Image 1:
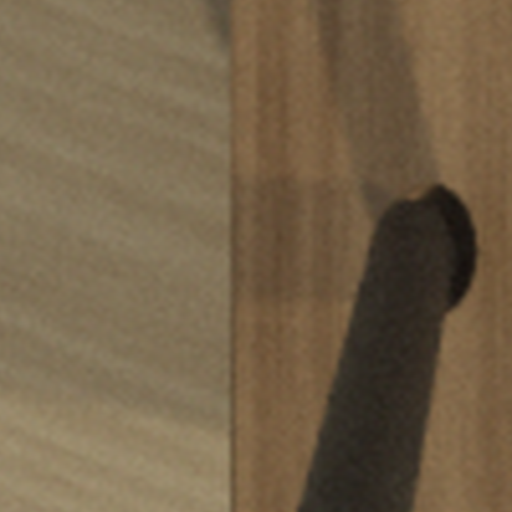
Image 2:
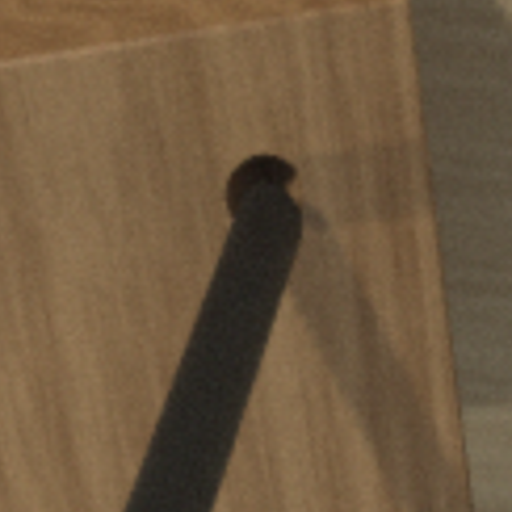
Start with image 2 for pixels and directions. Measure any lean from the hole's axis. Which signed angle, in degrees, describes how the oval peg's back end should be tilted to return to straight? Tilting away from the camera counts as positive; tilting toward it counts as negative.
+9°
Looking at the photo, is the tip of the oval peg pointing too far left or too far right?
It's pointing too far right.
